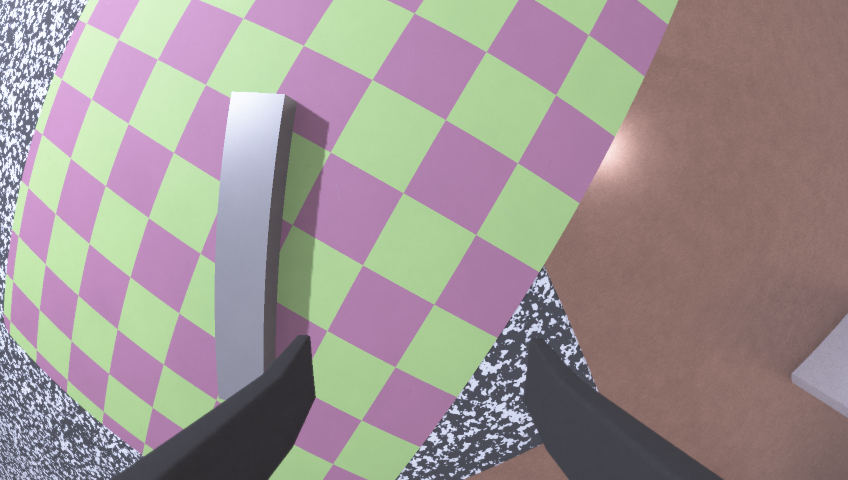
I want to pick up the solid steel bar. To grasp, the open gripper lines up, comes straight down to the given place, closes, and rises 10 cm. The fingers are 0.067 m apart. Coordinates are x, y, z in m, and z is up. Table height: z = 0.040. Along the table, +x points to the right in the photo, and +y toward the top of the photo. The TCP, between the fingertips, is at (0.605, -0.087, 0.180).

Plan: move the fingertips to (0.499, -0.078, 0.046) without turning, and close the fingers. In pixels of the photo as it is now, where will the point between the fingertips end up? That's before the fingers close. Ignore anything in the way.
(257, 257)

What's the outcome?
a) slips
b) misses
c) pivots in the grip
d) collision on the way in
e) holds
e
